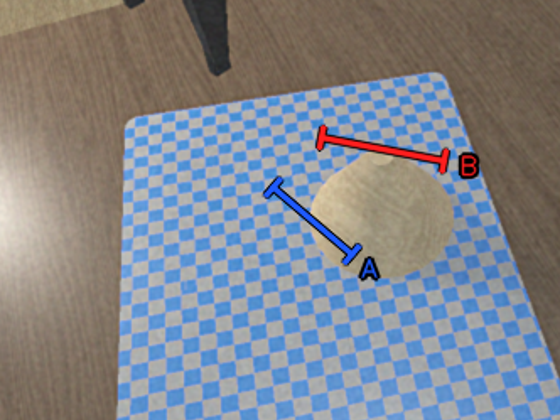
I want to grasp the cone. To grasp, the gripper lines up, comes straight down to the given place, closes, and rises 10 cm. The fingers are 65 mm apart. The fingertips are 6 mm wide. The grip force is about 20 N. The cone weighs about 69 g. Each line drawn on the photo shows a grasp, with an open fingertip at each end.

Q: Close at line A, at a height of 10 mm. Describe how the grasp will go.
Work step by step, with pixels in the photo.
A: Open fingertips: (273, 187) and (352, 254)
Way in: a finger hits the cone at (358, 244).
Answer: A finger hits the cone on the way in.
